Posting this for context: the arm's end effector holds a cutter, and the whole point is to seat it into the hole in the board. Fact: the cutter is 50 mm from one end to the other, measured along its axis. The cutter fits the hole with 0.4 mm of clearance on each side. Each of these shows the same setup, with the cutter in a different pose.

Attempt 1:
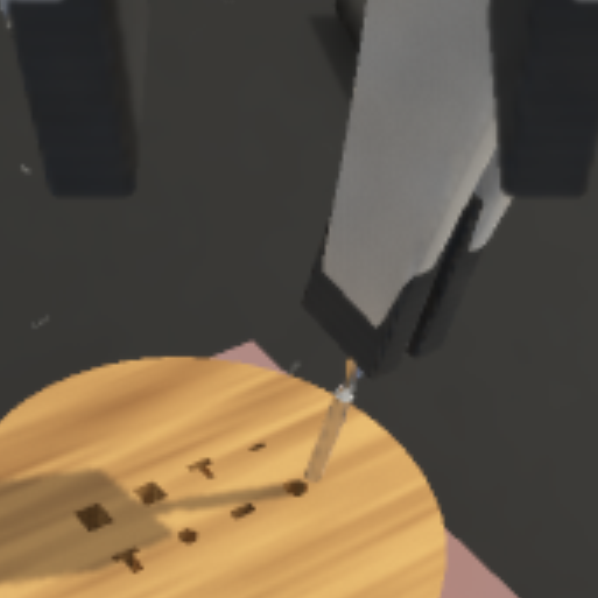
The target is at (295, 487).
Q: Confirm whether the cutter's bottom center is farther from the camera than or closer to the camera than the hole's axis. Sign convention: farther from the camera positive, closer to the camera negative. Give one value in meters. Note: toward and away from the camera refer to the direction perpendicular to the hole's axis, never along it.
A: 0.0006

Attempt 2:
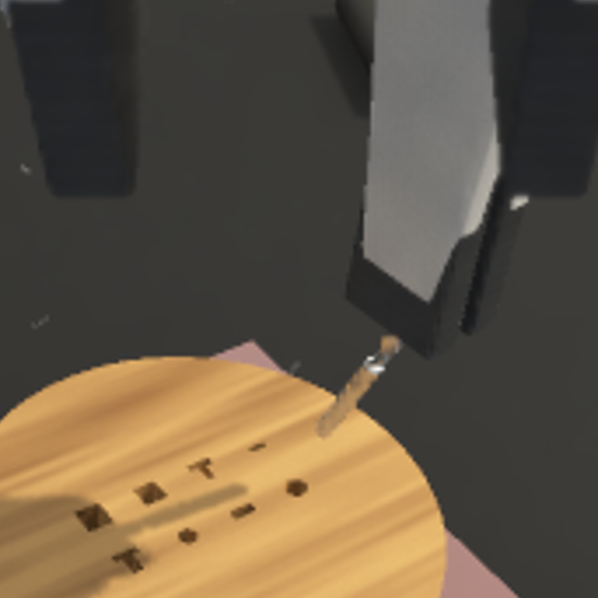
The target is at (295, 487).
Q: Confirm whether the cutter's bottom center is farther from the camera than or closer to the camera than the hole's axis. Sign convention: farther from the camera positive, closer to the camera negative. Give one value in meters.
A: 0.0010

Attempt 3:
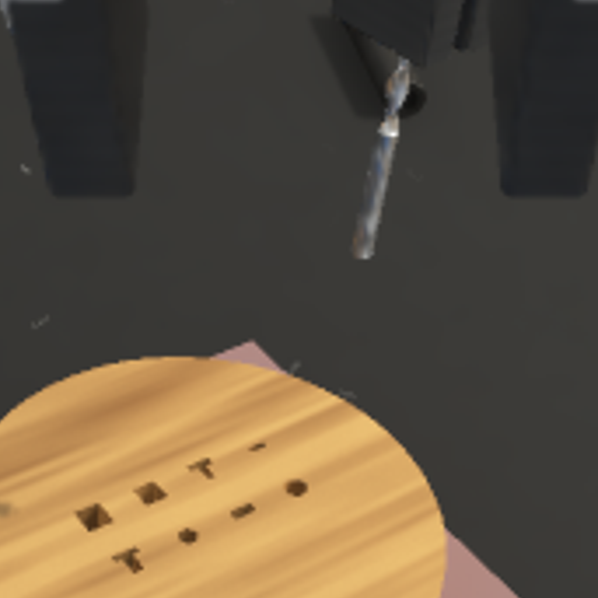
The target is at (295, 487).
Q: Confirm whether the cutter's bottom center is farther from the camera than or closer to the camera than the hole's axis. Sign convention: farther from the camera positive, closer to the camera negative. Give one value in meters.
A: -0.0019

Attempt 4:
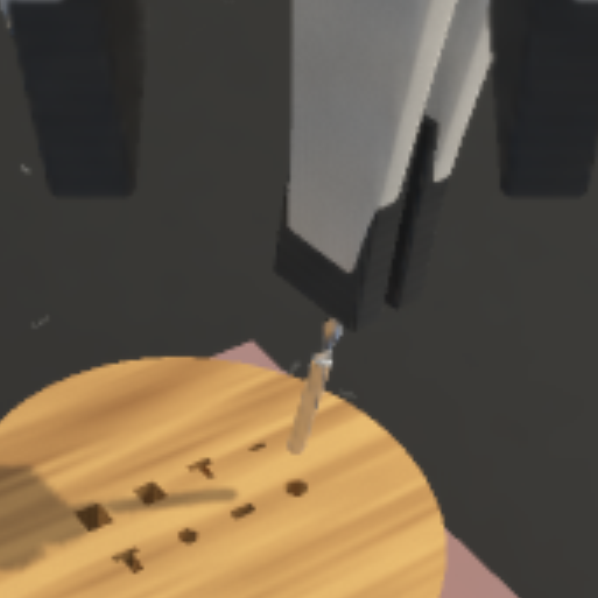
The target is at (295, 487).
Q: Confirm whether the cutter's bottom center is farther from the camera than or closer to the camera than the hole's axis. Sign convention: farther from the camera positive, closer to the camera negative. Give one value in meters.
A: -0.0014

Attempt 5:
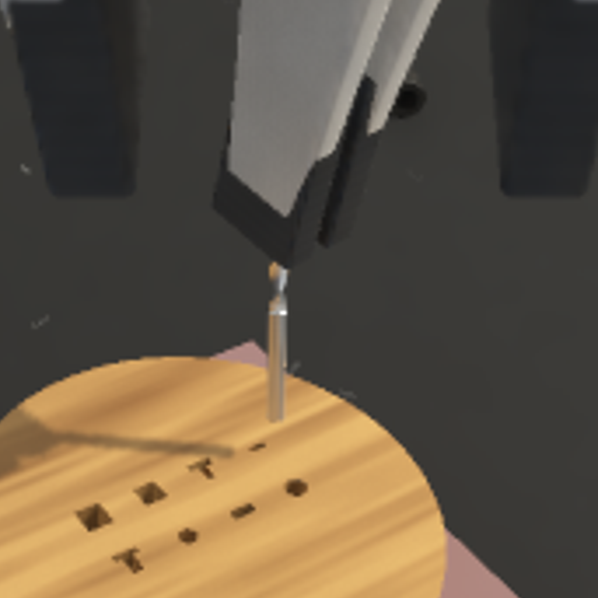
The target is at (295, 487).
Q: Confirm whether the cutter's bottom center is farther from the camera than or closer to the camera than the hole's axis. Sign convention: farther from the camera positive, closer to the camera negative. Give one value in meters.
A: 0.0079

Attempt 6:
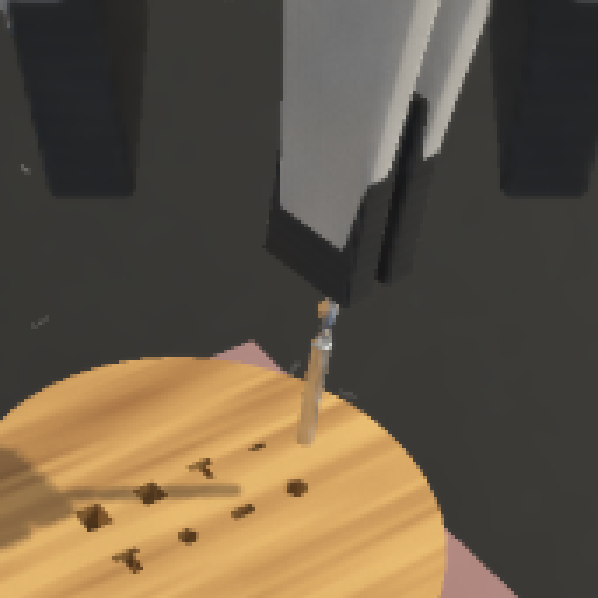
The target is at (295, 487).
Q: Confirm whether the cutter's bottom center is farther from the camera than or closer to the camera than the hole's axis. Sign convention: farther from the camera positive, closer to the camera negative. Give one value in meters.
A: 0.0000

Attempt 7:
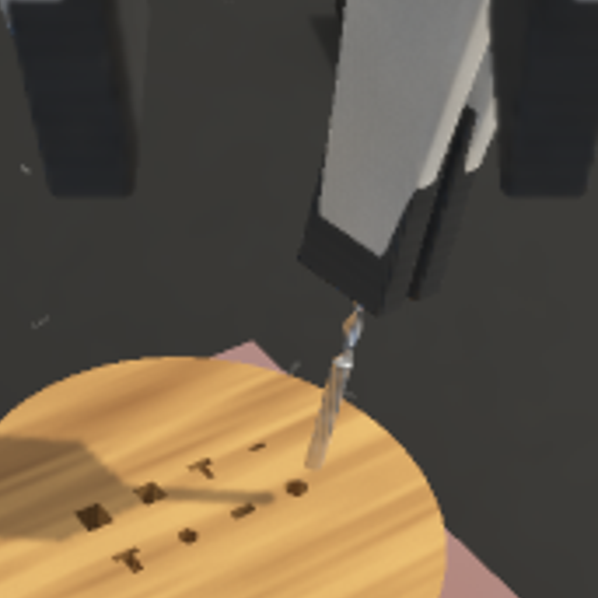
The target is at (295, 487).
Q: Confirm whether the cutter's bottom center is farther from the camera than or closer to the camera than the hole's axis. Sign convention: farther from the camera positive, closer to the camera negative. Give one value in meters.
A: -0.0017
